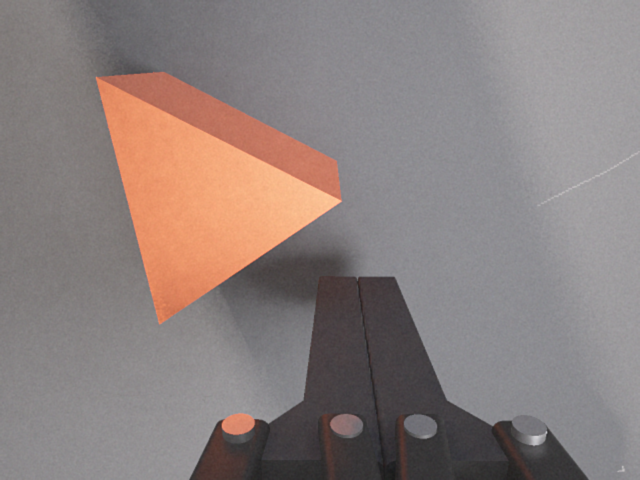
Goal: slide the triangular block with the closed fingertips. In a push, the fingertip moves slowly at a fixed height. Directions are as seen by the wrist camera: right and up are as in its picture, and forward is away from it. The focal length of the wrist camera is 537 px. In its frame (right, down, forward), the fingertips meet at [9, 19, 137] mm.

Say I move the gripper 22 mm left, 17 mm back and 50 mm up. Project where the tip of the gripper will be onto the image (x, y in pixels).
[261, 100]

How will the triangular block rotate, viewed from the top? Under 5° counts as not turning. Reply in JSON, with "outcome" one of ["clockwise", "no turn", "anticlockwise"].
{"outcome": "anticlockwise"}
